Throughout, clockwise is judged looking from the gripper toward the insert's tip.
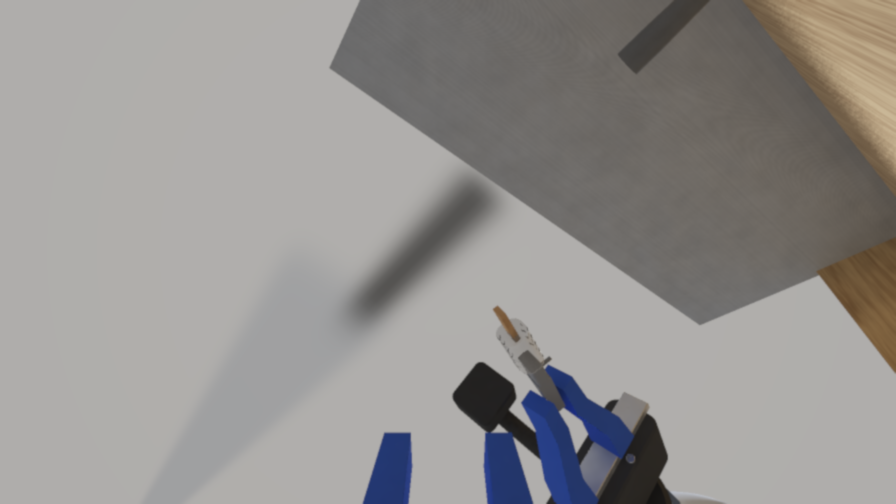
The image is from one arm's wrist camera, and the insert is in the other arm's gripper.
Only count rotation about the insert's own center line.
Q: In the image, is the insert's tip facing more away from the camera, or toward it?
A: Toward

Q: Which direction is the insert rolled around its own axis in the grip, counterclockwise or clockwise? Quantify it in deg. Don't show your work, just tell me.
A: 17° counterclockwise

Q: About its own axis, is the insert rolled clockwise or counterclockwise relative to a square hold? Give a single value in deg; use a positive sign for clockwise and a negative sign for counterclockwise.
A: -17
